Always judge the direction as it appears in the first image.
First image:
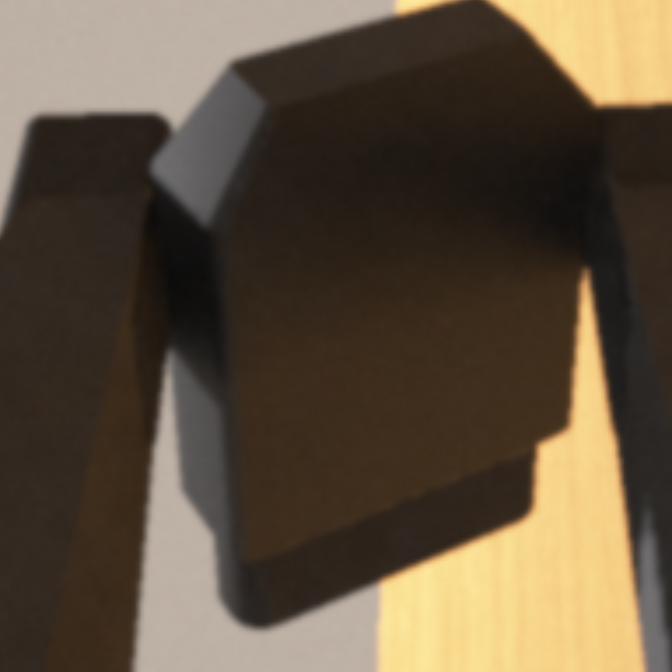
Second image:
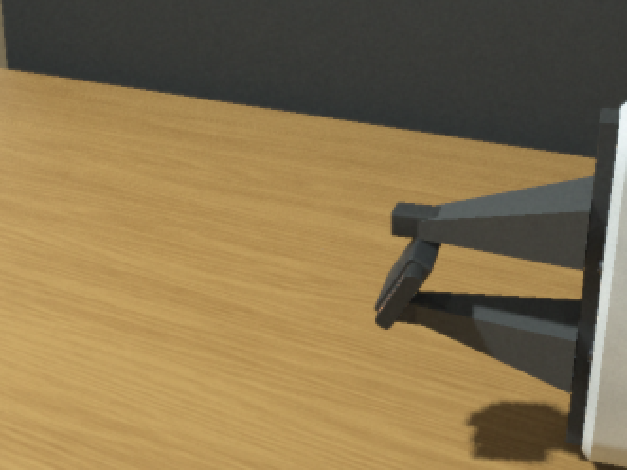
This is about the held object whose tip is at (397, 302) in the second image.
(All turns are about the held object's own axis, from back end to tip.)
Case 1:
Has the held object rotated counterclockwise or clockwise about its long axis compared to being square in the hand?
Counterclockwise
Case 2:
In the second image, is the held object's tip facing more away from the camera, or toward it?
Toward
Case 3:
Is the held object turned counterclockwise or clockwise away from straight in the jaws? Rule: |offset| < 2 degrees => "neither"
Counterclockwise
